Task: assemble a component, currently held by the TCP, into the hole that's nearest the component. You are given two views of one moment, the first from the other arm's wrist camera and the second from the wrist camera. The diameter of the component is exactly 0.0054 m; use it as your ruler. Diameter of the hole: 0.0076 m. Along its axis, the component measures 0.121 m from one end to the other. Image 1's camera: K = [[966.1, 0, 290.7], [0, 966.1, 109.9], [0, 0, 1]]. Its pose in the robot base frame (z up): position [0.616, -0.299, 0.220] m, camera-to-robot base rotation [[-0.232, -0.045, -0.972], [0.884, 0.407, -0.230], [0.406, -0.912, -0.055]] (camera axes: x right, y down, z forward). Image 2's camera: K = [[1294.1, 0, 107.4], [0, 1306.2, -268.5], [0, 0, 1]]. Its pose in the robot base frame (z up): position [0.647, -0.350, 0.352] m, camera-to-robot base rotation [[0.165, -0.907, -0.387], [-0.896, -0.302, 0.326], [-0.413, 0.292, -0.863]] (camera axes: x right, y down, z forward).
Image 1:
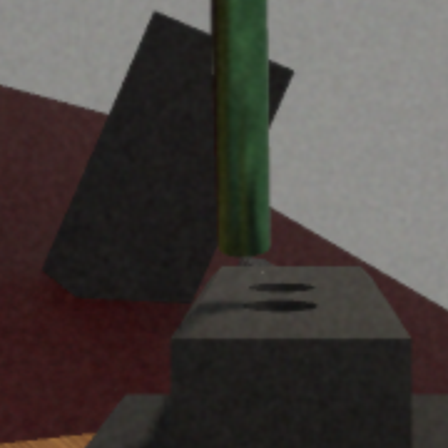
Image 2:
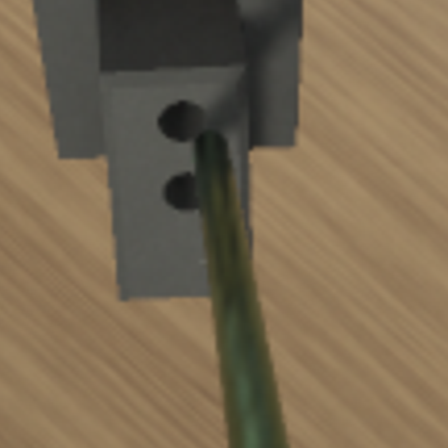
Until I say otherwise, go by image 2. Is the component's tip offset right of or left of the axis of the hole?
right
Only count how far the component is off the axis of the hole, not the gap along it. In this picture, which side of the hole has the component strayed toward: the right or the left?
It has strayed toward the right.
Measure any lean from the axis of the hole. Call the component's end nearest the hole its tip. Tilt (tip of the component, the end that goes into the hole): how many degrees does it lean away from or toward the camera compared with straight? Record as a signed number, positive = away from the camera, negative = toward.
22°
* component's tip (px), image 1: [243, 244]
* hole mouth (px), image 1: [280, 305]
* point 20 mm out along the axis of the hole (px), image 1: [280, 107]
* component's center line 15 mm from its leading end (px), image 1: [241, 104]
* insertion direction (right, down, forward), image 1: [0.00, 1.00, -0.05]
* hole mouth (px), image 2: [183, 121]
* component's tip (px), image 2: [210, 148]
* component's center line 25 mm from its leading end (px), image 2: [221, 215]
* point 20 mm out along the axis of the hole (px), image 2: [190, 220]
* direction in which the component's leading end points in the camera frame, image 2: [0.02, -0.02, 1.00]
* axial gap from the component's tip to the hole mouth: 6.1 mm
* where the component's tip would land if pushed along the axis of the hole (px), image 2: [207, 120]
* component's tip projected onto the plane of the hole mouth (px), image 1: [243, 305]
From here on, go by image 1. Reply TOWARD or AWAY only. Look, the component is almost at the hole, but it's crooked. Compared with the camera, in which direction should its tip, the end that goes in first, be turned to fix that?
TOWARD
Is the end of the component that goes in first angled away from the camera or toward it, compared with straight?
away
